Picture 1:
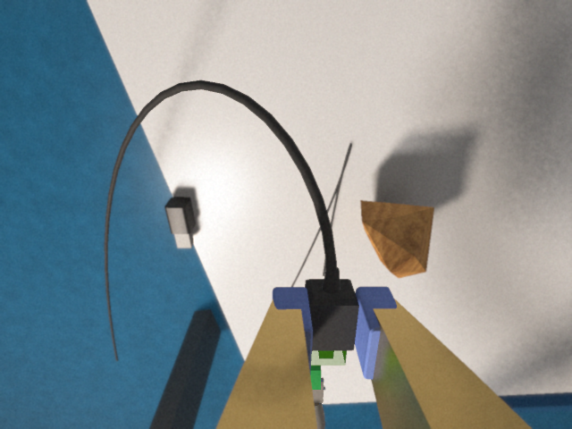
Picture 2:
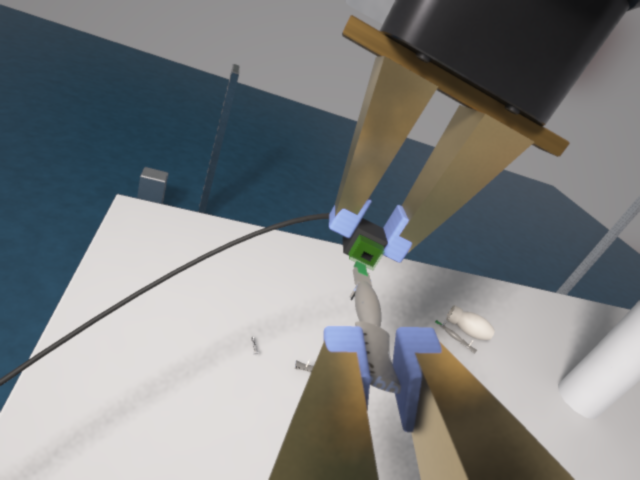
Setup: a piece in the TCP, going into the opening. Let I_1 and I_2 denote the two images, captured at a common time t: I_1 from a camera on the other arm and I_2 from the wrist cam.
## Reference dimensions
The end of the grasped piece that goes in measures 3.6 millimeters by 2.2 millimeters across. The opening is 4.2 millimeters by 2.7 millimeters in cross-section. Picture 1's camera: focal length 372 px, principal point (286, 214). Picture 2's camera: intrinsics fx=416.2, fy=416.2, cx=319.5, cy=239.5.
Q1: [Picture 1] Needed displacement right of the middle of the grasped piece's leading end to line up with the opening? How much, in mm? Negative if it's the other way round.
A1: 3.0
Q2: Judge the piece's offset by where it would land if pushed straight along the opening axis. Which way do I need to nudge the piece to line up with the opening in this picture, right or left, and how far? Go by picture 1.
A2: Right, 3.0 mm
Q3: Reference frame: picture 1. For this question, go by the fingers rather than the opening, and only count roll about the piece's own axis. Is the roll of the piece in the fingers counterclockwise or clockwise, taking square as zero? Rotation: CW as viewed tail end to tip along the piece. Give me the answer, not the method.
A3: Clockwise
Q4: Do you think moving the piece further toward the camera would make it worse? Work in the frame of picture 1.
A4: No
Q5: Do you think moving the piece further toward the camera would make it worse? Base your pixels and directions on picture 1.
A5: No
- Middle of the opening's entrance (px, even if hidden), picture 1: (325, 355)
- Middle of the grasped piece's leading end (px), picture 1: (315, 367)
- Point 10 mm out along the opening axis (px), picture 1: (323, 379)
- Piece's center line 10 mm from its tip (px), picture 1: (314, 390)
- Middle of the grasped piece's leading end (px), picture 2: (359, 265)
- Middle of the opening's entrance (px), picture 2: (367, 256)
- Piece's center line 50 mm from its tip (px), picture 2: (378, 360)
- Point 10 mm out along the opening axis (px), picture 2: (369, 268)
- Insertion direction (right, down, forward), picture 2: [0.03, -0.39, 0.92]
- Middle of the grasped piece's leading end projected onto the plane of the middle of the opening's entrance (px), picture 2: (358, 256)
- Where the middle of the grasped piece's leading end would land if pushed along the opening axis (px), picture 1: (316, 351)
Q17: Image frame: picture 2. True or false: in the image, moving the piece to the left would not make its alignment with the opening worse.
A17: False
